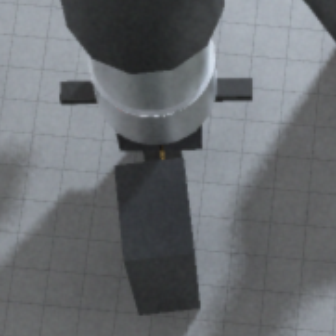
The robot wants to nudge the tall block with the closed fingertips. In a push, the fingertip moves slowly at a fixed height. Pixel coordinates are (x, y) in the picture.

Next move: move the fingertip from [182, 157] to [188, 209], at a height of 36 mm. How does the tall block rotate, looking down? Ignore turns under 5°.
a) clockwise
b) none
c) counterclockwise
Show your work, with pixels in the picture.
In the picture, it goes mostly down.
The center of mass is at [160, 241]. Projected to the push's height, it's at [161, 248].
The push's line passes right of the center of mass.
Pushing down, right of the center of mass, turns it clockwise.
Answer: a
